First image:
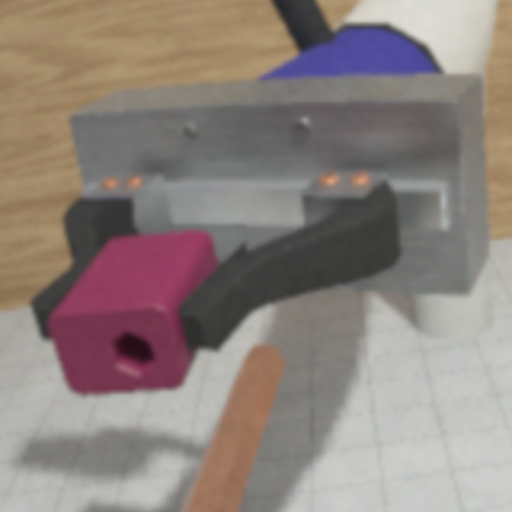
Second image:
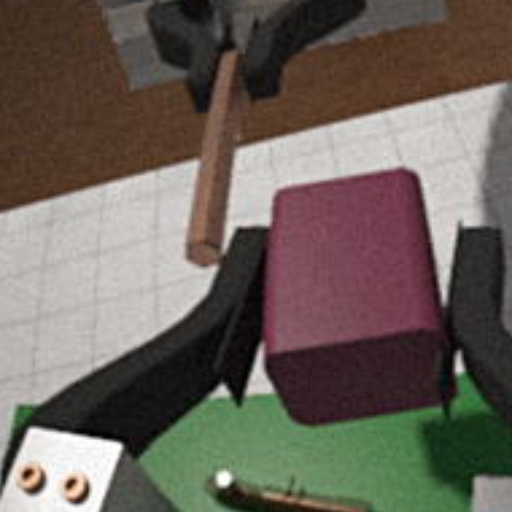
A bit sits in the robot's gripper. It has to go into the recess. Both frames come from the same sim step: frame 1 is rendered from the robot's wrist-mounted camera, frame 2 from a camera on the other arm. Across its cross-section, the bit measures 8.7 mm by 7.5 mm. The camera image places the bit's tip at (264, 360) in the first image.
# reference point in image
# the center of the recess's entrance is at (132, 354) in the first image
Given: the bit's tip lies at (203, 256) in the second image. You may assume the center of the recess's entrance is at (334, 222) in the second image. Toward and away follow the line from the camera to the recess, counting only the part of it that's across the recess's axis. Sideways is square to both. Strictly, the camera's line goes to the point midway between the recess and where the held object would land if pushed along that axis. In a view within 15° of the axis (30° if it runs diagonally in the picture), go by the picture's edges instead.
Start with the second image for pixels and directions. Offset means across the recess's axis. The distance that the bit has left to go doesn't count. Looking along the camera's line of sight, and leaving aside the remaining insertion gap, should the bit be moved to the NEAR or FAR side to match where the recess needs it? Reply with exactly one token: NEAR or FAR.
NEAR
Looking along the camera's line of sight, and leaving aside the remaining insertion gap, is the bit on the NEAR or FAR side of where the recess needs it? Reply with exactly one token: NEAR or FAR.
FAR
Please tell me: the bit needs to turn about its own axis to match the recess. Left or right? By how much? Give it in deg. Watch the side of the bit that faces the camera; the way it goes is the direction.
left, 20°
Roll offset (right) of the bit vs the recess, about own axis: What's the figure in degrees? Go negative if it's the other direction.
20
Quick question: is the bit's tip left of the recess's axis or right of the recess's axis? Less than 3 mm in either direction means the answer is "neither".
left
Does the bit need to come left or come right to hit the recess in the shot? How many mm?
Right, 24.9 mm
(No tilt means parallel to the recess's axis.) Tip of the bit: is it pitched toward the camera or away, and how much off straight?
Away, 3°
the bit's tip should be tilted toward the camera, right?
yes
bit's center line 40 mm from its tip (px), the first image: (221, 478)
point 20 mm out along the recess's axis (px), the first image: (102, 409)
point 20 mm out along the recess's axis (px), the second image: (334, 157)
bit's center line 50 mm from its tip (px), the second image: (227, 104)
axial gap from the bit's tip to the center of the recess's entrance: 0.3 mm
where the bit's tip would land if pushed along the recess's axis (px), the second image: (203, 257)
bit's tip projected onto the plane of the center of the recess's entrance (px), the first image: (265, 359)
